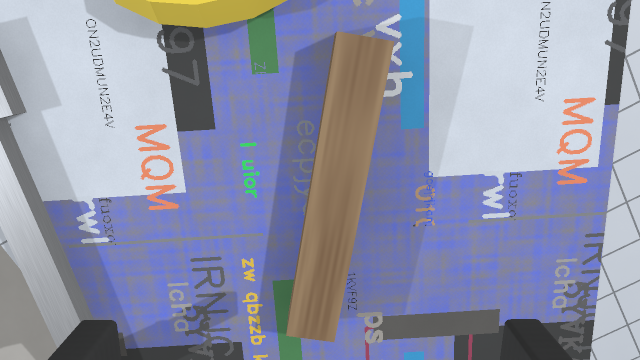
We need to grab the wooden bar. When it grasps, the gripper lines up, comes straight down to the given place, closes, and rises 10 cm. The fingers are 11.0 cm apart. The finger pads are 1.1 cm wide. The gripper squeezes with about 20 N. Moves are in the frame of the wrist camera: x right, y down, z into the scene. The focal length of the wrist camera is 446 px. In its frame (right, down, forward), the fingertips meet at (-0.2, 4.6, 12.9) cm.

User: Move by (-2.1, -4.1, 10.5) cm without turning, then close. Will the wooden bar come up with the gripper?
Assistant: Yes.
